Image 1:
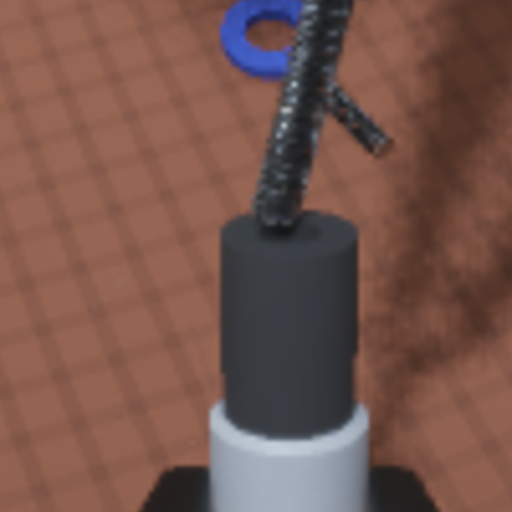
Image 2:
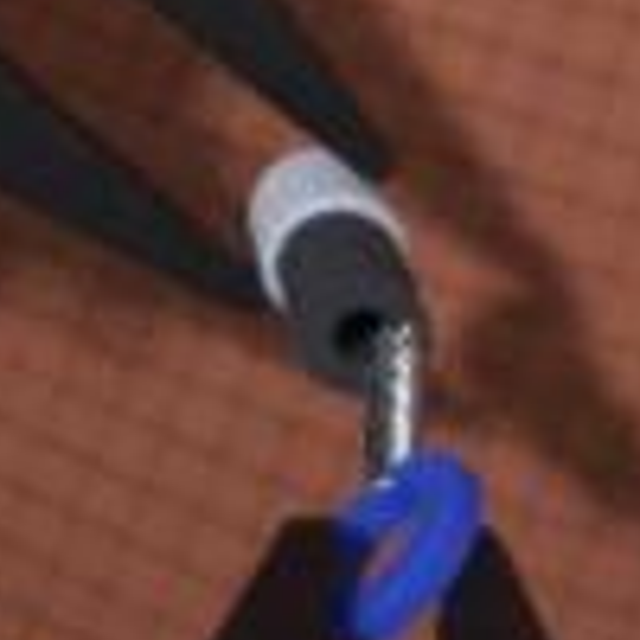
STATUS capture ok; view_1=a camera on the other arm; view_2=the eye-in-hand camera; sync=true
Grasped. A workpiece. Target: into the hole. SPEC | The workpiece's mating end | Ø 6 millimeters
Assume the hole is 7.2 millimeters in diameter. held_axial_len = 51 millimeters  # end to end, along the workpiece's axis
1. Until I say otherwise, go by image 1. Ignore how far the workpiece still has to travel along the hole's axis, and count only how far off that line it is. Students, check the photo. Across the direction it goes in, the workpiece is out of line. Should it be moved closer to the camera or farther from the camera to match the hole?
Closer
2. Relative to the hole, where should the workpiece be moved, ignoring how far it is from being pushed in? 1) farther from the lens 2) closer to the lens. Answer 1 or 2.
2
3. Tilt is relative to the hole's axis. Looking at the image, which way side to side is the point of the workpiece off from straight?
Left
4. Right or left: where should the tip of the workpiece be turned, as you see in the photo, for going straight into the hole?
right
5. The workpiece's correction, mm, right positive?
1.7 mm
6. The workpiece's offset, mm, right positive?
-1.7 mm
